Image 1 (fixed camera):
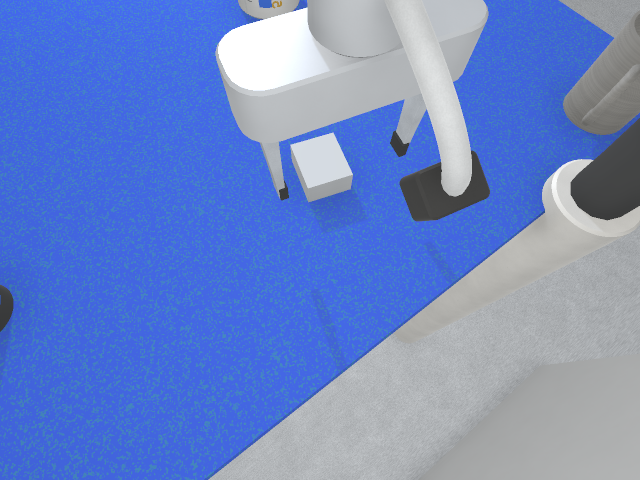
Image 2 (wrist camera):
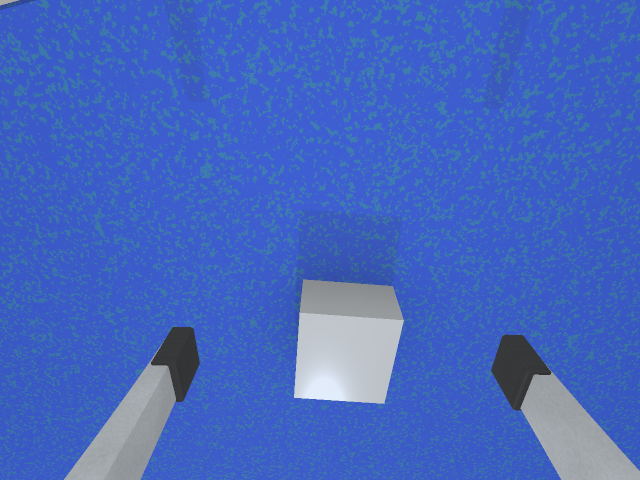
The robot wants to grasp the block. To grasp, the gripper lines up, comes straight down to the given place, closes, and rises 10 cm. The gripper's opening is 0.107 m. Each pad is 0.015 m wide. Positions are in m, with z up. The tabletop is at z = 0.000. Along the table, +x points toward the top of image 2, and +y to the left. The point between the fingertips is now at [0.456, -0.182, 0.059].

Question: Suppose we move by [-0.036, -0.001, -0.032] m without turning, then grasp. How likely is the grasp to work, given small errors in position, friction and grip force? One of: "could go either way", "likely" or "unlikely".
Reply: could go either way

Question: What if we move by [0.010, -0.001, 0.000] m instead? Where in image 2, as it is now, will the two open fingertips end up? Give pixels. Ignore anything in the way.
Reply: [196, 324] and [506, 331]

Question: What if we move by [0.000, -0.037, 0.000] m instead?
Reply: [300, 346] and [600, 354]

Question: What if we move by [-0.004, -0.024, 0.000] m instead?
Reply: [266, 355] and [560, 362]

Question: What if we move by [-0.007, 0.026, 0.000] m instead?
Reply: [131, 359] and [421, 366]

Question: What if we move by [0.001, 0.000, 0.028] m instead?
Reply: [162, 413] and [542, 423]

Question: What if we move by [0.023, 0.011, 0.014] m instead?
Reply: [131, 319] and [499, 328]

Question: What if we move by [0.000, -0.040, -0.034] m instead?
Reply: [311, 292] and [551, 298]
